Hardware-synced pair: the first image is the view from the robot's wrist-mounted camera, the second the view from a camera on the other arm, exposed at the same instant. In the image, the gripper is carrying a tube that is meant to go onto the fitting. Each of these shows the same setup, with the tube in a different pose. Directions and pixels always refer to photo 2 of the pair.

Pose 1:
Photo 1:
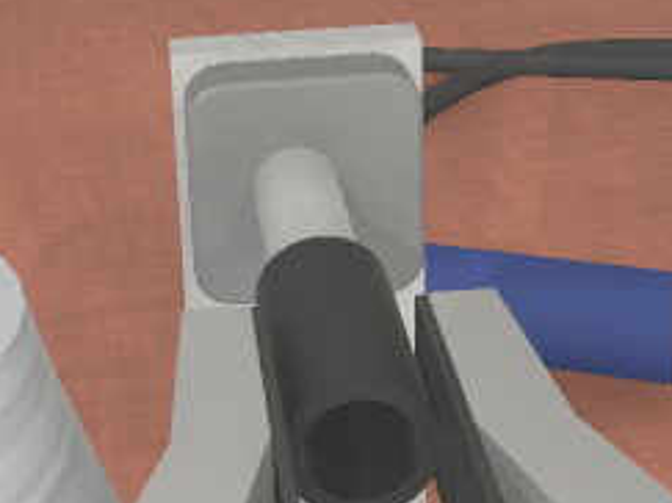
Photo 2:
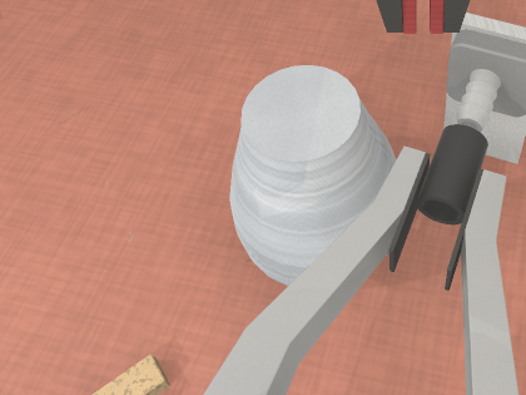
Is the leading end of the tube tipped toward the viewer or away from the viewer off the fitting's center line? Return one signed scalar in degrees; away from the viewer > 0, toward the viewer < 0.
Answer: 0.0

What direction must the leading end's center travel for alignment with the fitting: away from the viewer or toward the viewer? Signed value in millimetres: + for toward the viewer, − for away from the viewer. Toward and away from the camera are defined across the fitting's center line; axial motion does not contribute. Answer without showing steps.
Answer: 0

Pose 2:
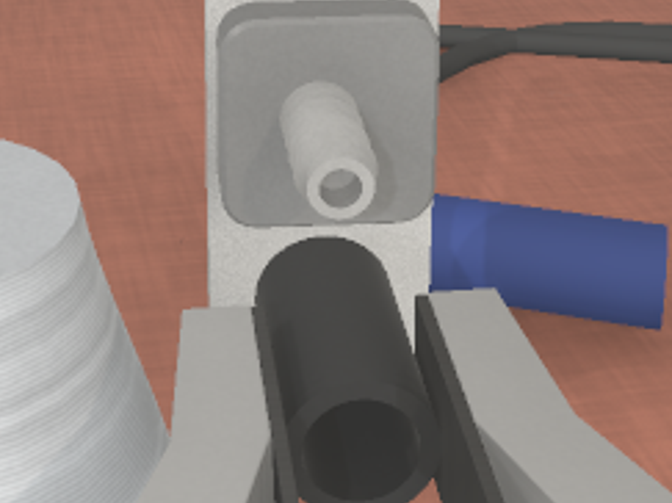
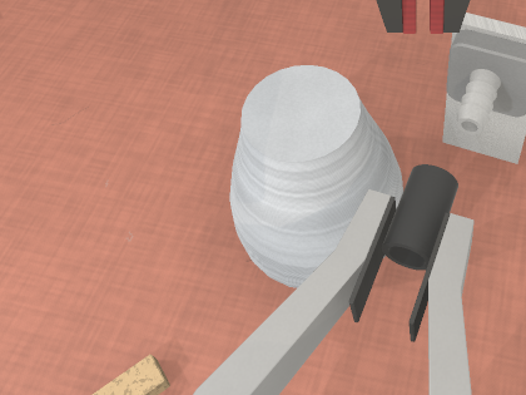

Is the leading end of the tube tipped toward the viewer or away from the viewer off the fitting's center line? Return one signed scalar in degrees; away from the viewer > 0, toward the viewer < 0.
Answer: 0.0

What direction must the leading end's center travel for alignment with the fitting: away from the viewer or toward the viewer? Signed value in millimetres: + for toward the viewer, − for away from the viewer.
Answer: 3

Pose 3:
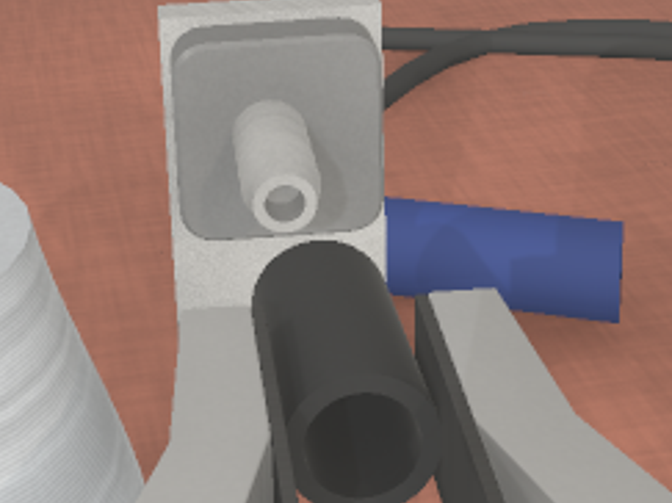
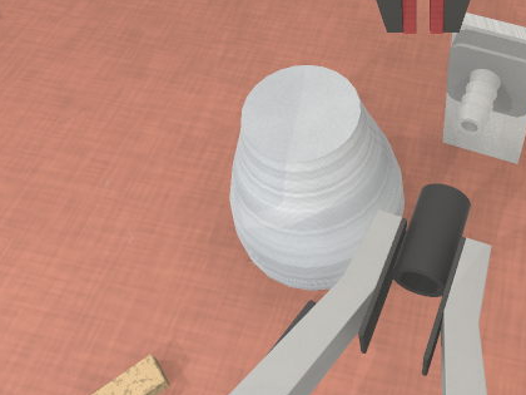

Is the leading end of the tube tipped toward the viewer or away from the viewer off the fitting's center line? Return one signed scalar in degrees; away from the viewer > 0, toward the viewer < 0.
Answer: 2.7

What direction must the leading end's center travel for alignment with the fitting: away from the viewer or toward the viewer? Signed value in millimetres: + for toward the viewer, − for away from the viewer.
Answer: -4

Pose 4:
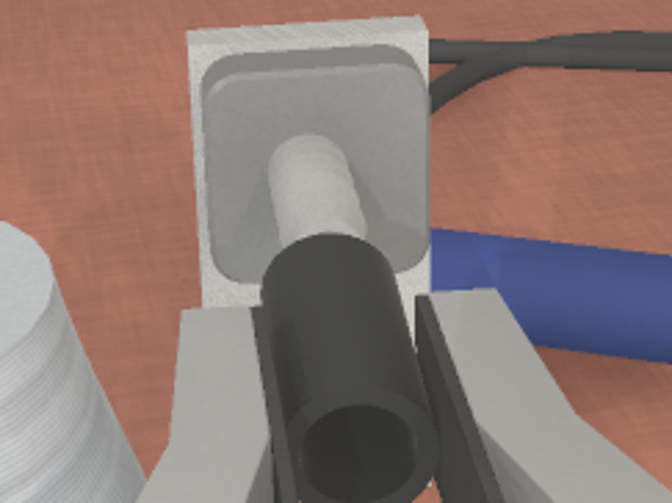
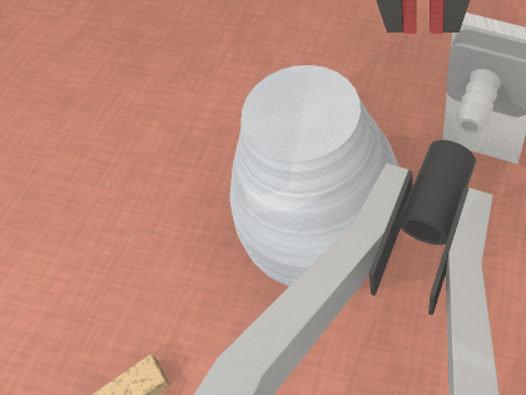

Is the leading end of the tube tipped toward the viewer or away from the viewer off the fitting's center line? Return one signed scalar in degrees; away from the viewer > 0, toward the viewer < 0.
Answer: -1.7

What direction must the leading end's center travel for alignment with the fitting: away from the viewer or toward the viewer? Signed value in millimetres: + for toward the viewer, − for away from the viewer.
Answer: -3
